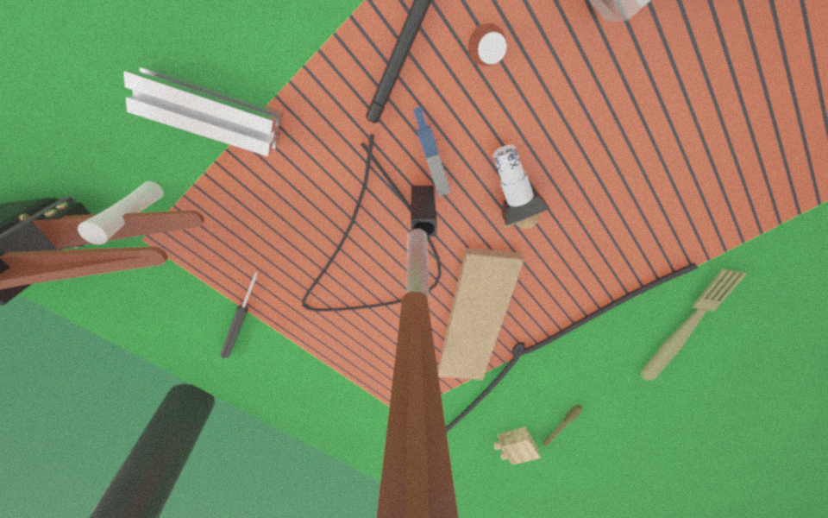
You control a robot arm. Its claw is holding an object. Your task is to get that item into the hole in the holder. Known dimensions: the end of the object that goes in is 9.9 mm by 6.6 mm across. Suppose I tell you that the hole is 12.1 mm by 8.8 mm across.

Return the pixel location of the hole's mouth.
(423, 228)
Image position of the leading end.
(417, 232)
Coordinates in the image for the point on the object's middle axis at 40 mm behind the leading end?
(417, 279)
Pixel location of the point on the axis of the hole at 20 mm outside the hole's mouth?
(424, 249)
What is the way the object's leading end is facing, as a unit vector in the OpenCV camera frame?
[-0.01, -0.56, 0.83]
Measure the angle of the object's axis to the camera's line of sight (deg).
31 degrees
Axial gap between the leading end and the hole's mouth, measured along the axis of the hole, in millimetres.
6.3 mm
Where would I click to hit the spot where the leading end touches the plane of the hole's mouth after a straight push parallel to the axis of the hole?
(417, 226)
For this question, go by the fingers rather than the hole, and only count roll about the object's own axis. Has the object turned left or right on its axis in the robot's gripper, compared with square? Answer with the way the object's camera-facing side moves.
Left
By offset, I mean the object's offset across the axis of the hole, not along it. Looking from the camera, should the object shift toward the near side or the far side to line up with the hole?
Far side
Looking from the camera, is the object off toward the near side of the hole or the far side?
Near side
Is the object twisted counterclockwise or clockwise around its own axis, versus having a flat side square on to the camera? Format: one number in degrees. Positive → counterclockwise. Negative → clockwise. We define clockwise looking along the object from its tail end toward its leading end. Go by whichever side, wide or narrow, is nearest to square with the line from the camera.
6
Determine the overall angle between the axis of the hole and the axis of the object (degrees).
0 degrees
